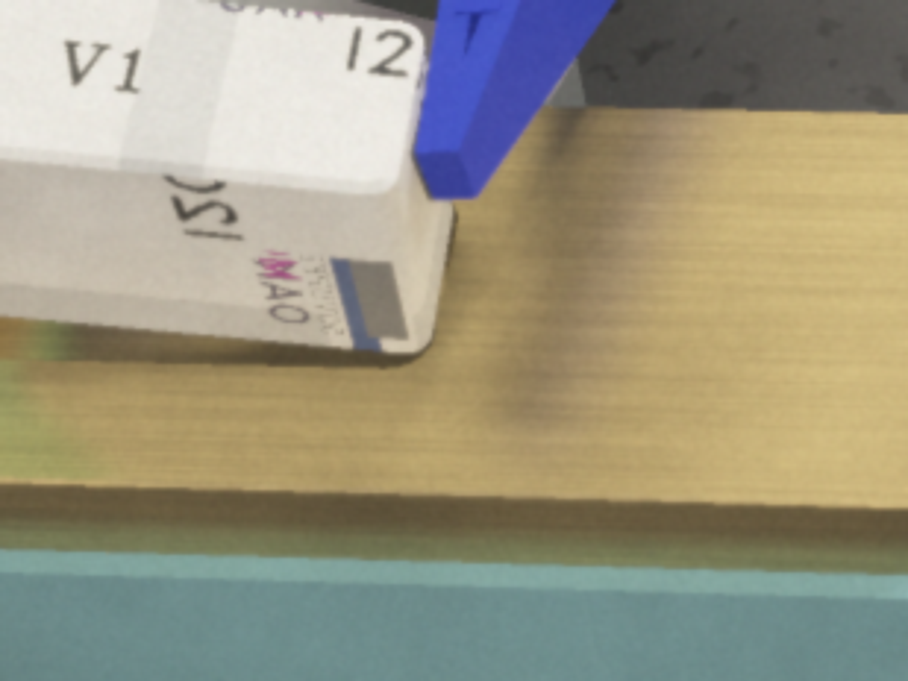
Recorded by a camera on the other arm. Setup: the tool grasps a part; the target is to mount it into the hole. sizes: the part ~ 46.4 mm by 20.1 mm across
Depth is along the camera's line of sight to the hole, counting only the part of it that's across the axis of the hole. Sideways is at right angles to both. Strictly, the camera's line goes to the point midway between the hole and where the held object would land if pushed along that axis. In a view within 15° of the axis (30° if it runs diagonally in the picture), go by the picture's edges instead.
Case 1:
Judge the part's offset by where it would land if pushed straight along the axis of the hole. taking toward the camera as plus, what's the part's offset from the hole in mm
+1.7 mm
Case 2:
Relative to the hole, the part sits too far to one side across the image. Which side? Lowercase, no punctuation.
right
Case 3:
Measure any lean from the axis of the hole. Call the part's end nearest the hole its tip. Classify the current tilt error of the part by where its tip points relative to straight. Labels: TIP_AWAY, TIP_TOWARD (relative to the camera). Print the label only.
TIP_AWAY
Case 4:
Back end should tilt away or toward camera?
away
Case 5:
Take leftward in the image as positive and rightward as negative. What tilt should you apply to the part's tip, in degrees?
-3°
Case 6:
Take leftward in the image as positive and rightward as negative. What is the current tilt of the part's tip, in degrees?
3°
